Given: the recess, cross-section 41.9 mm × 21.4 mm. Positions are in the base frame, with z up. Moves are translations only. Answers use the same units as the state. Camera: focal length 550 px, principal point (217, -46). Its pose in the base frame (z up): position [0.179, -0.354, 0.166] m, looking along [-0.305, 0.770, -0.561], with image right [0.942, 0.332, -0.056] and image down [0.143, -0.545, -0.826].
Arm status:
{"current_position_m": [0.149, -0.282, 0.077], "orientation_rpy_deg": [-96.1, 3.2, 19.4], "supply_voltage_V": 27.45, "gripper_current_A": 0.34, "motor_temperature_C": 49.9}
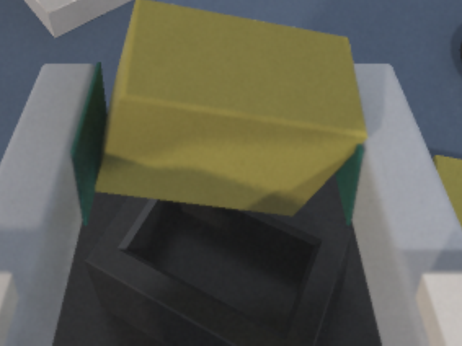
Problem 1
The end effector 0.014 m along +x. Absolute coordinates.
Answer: [0.163, -0.282, 0.077]
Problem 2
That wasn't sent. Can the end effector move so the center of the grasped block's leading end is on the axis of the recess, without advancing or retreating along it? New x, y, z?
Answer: [0.152, -0.282, 0.077]
